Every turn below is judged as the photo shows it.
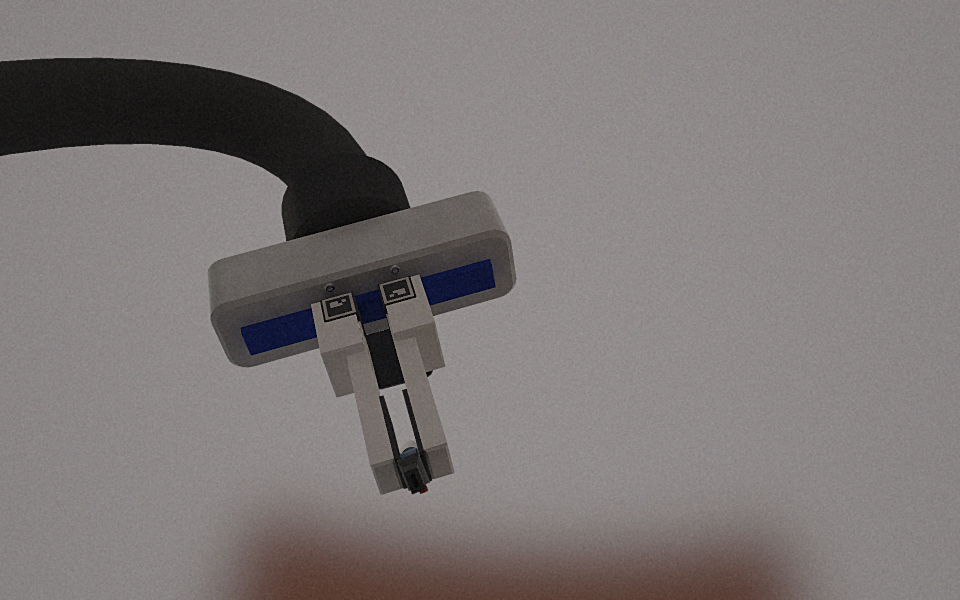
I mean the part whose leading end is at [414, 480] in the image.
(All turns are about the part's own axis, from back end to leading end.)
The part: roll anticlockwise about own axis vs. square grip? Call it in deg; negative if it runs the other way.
5.9

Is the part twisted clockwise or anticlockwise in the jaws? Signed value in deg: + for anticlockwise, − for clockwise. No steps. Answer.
5.9
